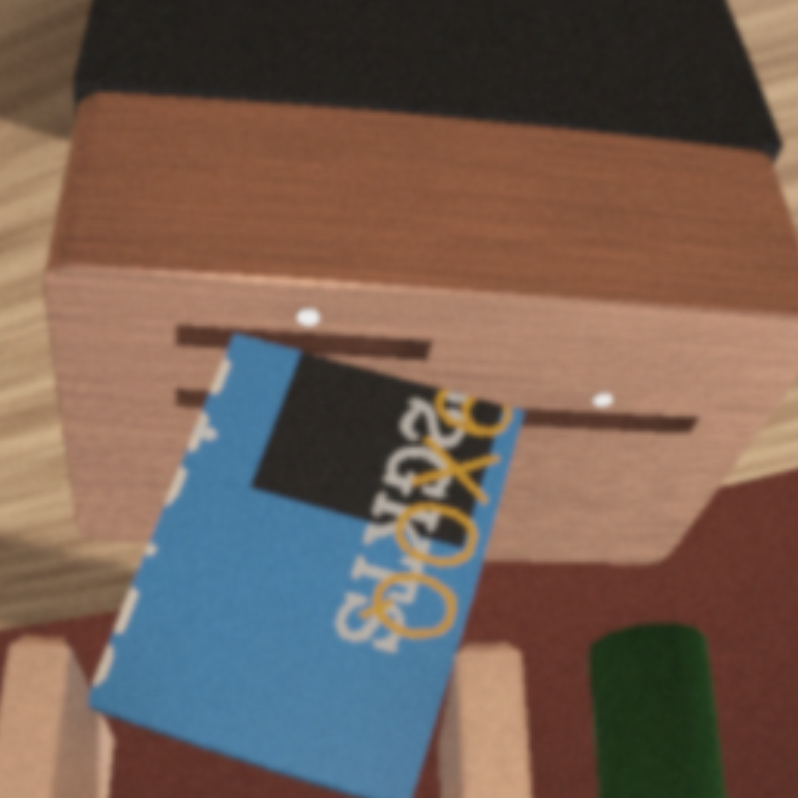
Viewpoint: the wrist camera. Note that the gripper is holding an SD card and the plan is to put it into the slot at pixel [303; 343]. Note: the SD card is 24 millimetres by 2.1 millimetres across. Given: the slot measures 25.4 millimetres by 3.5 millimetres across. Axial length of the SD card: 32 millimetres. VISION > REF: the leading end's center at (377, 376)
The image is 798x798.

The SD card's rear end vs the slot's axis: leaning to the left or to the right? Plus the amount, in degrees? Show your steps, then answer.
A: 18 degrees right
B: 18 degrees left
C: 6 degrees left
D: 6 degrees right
Leading end at (377, 376)
30 mm back along its center line: (252, 735)
If it were straight, that would be at (388, 741)
The difference has a component of 137.6 px to the left
At about 14.58 px/mm, that's 137.6 / 14.58 = 9.4 mm
Its rear end leans asin(9.4 / 30) = 18° that way, so its leading end points to the right
So: B
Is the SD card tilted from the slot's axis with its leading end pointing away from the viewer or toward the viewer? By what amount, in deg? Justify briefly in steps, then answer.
If it were straight, the SD card would be seen about 55° from end-on
It's seen about 64° from end-on
Its rear end leans 64 - 55 = 9° away from the viewer, so its leading end points toward the viewer
So: Toward, 9 degrees
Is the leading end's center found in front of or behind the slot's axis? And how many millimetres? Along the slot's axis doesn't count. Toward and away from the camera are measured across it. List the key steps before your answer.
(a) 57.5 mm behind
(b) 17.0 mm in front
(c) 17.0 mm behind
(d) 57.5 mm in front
Leading end at (377, 376), slot at (303, 343)
Gap along the axis ≈ 16.2 mm
Pushed straight in, it lands at (371, 226)
Its miss has a component of 115.7 px toward the viewer
Scale that way ≈ 6.82 px/mm
Offset = 115.7 / 6.82 = 17.0 mm
So: b
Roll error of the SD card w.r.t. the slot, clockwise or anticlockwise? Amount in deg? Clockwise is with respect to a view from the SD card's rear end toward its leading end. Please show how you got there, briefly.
Across its leading end, its midline runs from (236, 338) to (523, 415)
Matched to the slot, that would run from (235, 329) to (520, 423)
So it's rolled about 7° anticlockwise
So: Anticlockwise, 7 degrees
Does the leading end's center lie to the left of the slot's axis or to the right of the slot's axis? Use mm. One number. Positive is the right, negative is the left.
+6.5
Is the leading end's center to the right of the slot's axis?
Yes
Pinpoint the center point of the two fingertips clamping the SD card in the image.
(269, 690)
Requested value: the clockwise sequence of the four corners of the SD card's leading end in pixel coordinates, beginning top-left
(234, 332), (525, 409), (522, 421), (237, 344)
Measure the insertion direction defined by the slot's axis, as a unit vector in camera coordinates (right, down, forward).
[-0.01, -0.80, 0.60]
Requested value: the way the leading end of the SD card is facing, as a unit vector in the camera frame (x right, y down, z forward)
[0.31, -0.83, 0.46]
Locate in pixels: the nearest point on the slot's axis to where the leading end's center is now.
(302, 484)
